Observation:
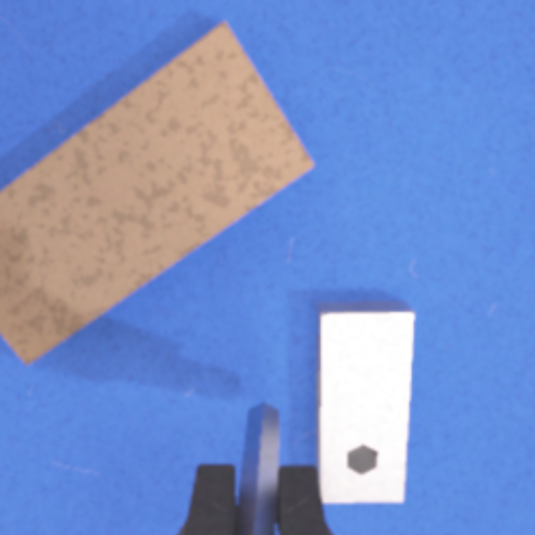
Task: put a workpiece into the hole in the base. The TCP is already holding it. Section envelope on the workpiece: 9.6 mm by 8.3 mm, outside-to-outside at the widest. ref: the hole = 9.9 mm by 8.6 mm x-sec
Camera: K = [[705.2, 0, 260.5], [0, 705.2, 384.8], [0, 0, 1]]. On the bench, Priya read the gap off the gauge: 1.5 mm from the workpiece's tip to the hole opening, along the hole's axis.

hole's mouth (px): (362, 459)
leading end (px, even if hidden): (263, 416)
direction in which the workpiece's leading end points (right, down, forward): [0.04, -0.42, 0.91]
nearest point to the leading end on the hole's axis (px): (363, 462)
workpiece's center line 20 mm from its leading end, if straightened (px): (264, 448)
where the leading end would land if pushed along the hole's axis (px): (263, 414)

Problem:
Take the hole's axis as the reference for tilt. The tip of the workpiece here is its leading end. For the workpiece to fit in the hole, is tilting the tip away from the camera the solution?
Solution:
Yes

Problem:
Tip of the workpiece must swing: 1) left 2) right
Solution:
1

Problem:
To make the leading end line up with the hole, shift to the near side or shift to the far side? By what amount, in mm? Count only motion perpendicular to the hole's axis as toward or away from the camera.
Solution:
18 mm to the far side
